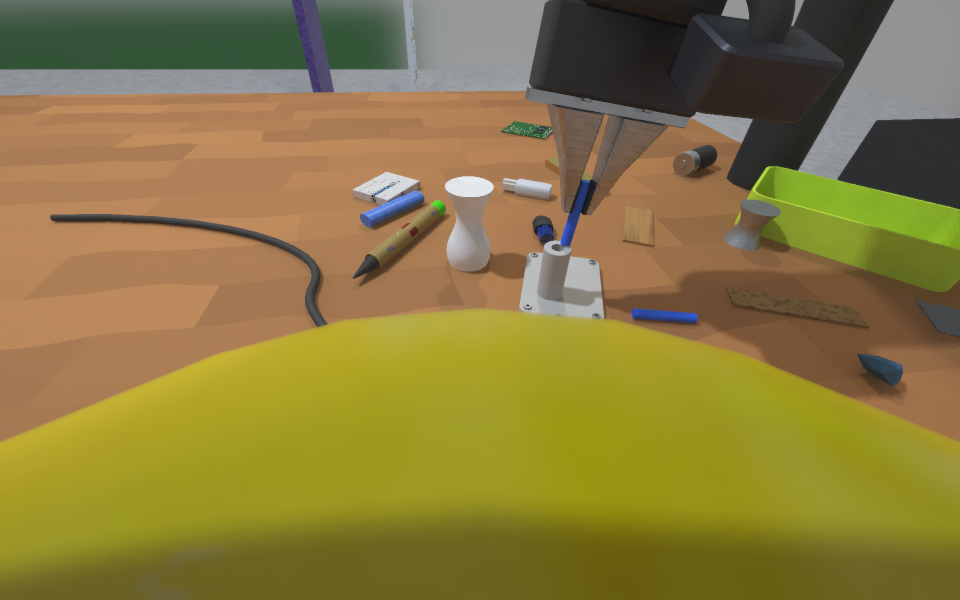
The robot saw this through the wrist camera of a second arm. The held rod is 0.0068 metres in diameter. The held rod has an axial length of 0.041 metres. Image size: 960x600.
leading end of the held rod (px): (565, 243)

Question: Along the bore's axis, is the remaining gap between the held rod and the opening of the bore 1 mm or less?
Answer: yes

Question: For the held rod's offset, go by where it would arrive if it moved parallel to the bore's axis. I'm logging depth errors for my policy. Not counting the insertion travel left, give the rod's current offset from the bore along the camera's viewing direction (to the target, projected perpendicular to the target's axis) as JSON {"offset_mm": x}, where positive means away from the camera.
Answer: {"offset_mm": 4.9}

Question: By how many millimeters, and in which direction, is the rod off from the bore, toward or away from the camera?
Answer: 4.9 mm away from the camera
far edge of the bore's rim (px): (558, 244)
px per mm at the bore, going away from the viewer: 0.8
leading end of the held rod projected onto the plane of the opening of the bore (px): (565, 244)
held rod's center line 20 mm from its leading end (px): (574, 214)
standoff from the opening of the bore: 0.8 mm

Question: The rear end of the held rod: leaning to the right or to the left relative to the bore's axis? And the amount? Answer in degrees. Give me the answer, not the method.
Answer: 5 degrees right

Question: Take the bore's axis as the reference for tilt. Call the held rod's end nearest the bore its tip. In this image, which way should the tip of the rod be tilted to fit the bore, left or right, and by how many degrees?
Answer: Right, 5 degrees
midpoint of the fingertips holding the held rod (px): (576, 212)
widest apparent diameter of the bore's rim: 13 px
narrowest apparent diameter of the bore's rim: 7 px
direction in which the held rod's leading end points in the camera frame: [-0.16, 0.83, 0.53]

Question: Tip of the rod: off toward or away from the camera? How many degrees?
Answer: Toward, 10°

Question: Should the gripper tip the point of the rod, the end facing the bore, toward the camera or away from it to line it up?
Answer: Away from it
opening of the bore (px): (557, 247)
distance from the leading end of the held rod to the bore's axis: 6.4 mm
